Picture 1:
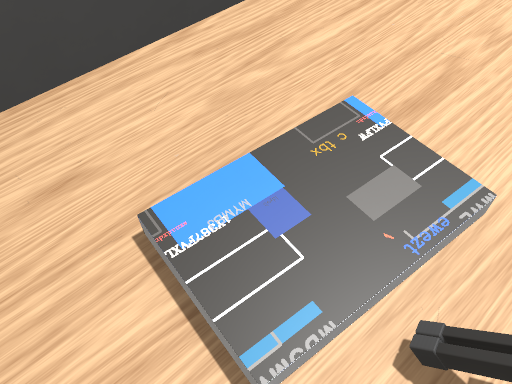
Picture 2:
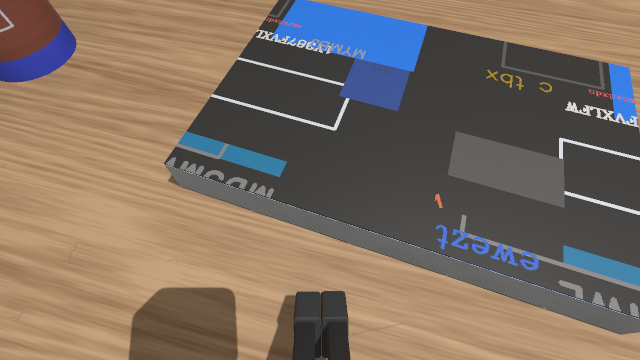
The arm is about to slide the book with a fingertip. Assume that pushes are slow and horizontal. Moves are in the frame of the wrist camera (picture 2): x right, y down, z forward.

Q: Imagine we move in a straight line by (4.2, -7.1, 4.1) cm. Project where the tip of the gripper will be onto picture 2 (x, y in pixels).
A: (403, 138)

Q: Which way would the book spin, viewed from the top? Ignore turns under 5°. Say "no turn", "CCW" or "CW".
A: no turn
